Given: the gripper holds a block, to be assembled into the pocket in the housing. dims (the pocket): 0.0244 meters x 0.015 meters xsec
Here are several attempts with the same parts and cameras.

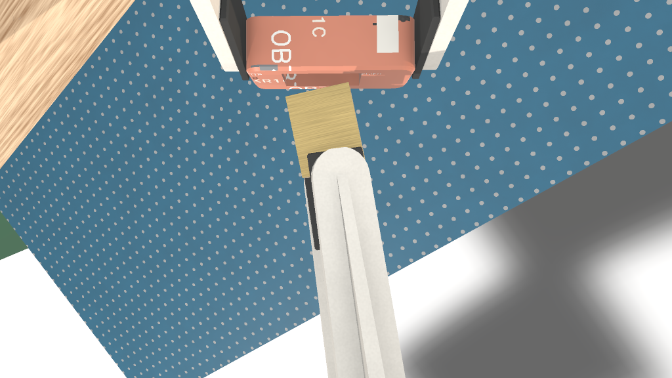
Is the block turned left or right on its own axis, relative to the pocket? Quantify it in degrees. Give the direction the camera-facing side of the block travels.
left, 6°

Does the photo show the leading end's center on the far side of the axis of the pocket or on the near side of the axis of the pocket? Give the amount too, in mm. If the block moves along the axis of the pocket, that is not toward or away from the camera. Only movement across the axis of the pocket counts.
far side, 2 mm

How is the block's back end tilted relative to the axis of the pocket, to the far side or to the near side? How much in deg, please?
far side, 1°

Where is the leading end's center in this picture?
(318, 92)

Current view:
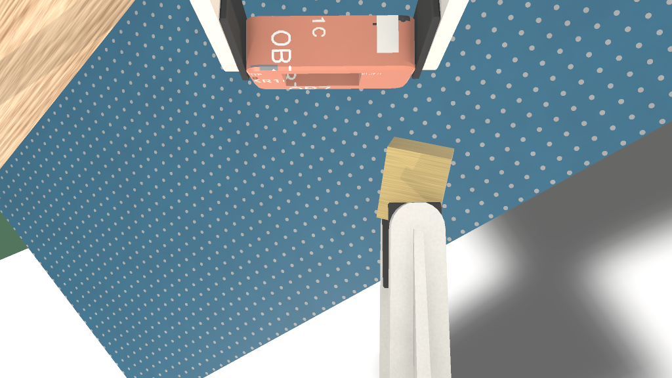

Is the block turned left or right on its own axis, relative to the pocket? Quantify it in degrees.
left, 18°

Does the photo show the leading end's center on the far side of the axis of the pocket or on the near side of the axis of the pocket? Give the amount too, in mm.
far side, 5 mm

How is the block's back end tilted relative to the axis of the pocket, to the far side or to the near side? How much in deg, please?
far side, 27°

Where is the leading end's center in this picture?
(421, 147)

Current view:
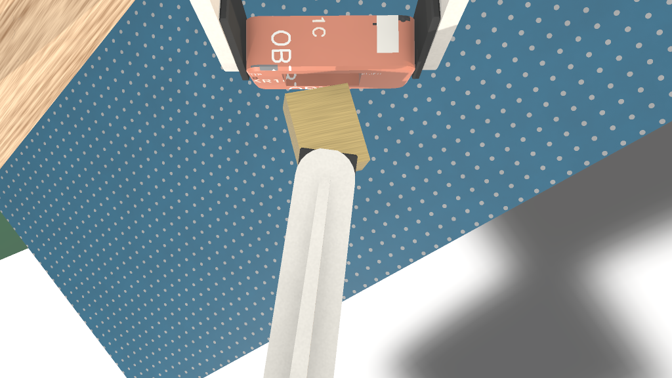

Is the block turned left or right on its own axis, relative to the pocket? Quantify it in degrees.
right, 11°

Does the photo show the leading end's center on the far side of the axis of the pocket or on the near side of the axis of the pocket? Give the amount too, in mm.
far side, 1 mm

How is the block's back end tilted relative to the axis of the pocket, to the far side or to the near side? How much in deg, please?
near side, 11°

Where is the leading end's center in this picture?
(314, 95)

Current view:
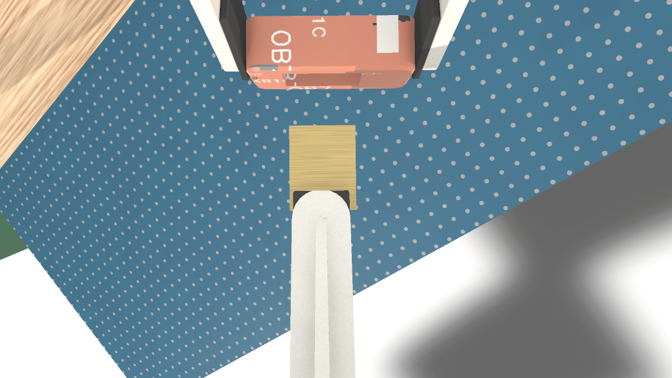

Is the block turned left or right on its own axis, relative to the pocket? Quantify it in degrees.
0°

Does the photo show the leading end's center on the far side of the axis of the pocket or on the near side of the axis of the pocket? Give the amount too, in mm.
0 mm

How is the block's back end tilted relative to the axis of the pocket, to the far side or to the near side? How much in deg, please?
0°

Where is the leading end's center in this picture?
(322, 128)

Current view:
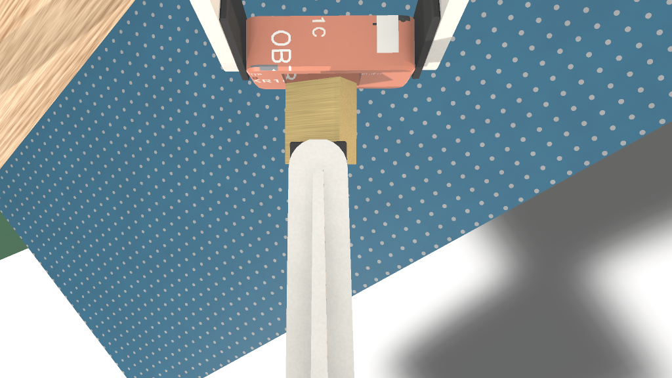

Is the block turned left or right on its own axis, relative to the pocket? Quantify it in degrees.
left, 31°

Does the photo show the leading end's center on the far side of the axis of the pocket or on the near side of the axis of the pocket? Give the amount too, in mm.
far side, 1 mm

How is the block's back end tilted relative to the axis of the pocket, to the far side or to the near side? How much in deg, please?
far side, 3°

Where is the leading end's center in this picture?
(320, 83)

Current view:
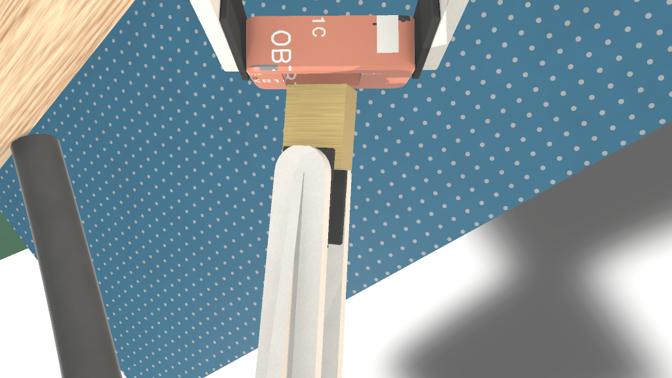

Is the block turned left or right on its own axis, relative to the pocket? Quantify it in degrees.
left, 21°

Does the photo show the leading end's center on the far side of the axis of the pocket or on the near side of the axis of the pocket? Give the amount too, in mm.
far side, 3 mm

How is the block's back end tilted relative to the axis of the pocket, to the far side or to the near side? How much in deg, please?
far side, 1°

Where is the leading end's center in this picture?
(322, 87)

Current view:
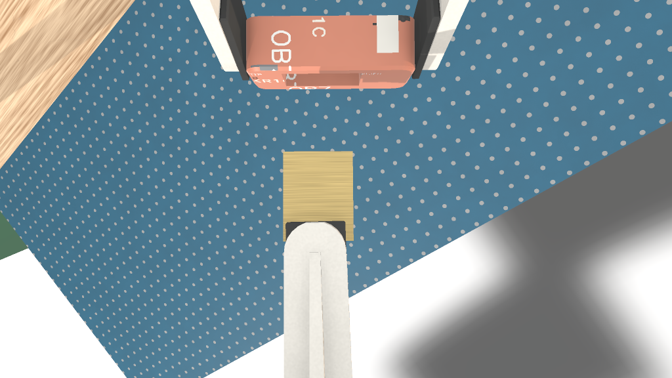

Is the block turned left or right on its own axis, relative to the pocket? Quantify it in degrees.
right, 1°

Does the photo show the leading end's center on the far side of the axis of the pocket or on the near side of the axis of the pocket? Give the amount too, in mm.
near side, 7 mm

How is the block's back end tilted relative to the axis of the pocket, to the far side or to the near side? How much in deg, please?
near side, 2°

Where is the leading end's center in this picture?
(318, 153)

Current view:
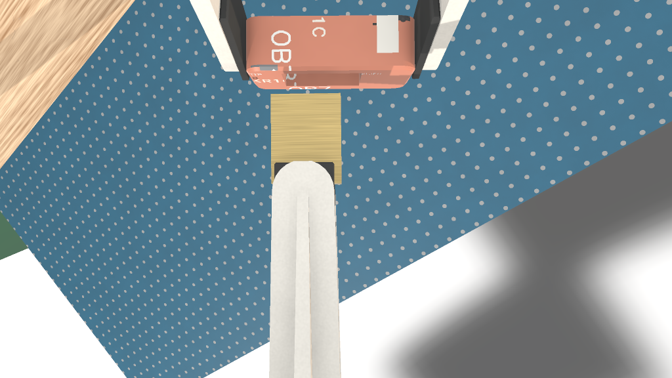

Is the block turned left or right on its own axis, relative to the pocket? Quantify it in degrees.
left, 1°

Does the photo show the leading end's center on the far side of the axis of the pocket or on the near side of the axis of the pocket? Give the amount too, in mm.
near side, 8 mm

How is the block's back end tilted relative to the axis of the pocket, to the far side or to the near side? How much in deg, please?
0°

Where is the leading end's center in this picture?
(307, 97)
